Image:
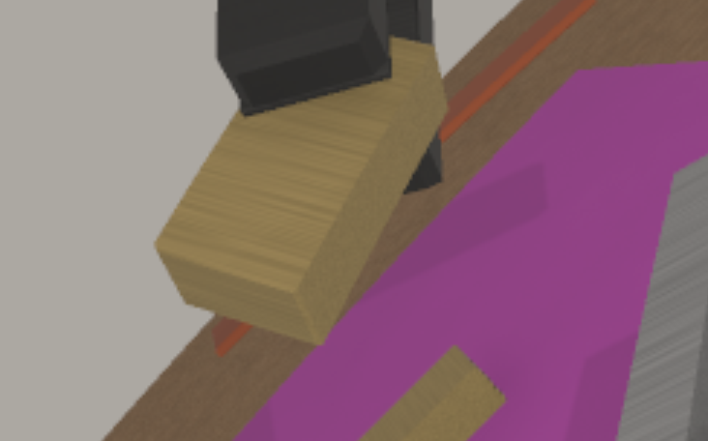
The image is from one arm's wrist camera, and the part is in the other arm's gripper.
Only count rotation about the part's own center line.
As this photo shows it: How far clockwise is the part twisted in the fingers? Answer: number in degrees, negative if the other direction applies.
6

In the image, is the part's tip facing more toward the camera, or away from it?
toward

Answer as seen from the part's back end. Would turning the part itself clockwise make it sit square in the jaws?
yes

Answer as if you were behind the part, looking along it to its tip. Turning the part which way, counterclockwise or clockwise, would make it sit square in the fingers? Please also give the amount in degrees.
6 deg clockwise
